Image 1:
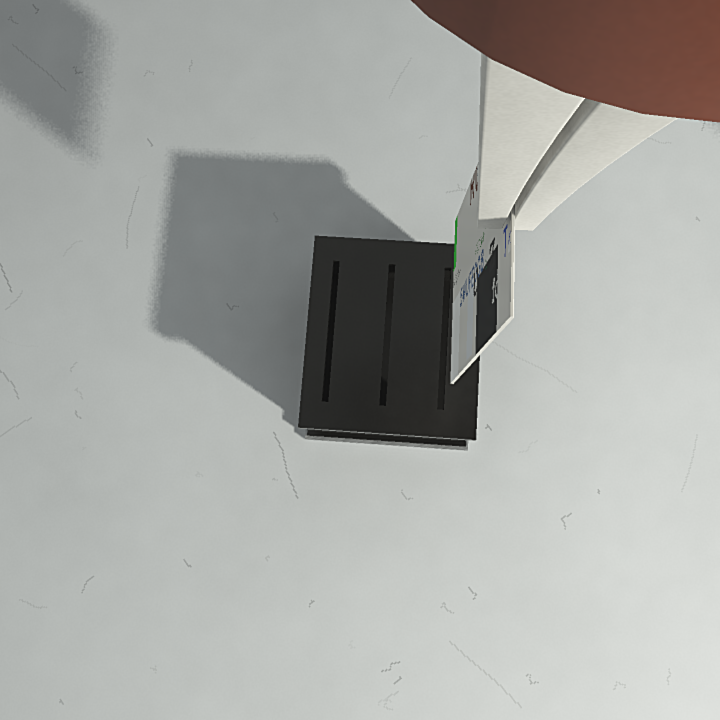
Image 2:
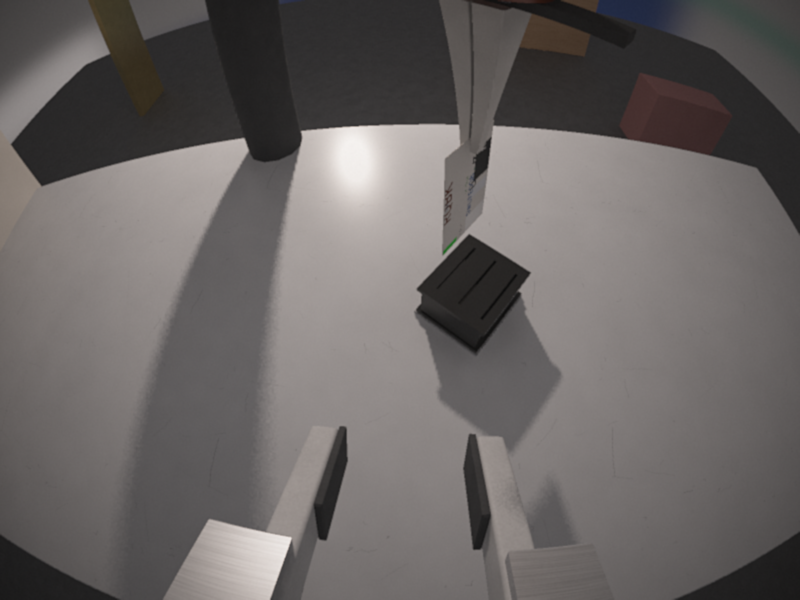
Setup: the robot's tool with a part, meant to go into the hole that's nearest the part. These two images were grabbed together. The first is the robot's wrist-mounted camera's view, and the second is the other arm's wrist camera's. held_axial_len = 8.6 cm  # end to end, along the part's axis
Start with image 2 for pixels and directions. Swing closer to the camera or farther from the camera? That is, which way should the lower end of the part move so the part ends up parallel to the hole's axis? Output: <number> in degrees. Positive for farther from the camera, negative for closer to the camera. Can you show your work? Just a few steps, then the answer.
Lower end at [463, 233]
50 mm back along its center line: [467, 182]
If it were straight, that would be at [471, 183]
The difference has a component of 1.0 px farther from the camera
At about 1.01 px/mm, that's 1.0 / 1.01 = 1.0 mm
Its back end leans asin(1.0 / 50) = 1° that way, so its lower end points closer to the camera
Final answer: 1
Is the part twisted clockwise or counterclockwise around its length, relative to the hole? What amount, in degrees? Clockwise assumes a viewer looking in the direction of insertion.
1° counterclockwise
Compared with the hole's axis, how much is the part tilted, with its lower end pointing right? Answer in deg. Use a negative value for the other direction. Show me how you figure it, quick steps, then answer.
Lower end at [463, 233]
50 mm back along its center line: [467, 182]
If it were straight, that would be at [471, 183]
The difference has a component of 3.6 px left
At about 1.54 px/mm, that's 3.6 / 1.54 = 2.3 mm
Its back end leans asin(2.3 / 50) = 3° that way, so its lower end points right
Final answer: 3
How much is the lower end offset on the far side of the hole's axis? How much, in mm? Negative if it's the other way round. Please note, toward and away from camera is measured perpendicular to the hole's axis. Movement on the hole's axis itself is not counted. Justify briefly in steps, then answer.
Image 2: lower end at [463, 233], hole at [457, 267]
Image 1: lower end at [454, 300], hole at [444, 337]
Let g be the gap along the axis, d the offset away from image 2's camera, and s the offset to the right in image 2
s ≈ -0.1 mm
In image 2 it looks 26.2 mm out along the axis: 0.58 g + 0.81 d = 26.2
In image 1 it looks 12.1 mm out along the axis: 0.23 g - 0.7 d - 0.68 s = 12.1
Solving: g = 47.4 mm, d = -1.6 mm
Final answer: -1.6
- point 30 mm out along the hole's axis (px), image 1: [451, 318]
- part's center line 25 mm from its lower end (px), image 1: [466, 277]
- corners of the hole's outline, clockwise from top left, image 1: [444, 267], [451, 267], [443, 409], [437, 409]
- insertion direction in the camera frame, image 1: [0.03, 0.19, 0.98]
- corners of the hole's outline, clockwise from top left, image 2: [474, 247], [476, 248], [438, 290], [436, 288]
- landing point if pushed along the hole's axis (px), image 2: [456, 269]
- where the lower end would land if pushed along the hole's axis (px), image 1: [442, 333]
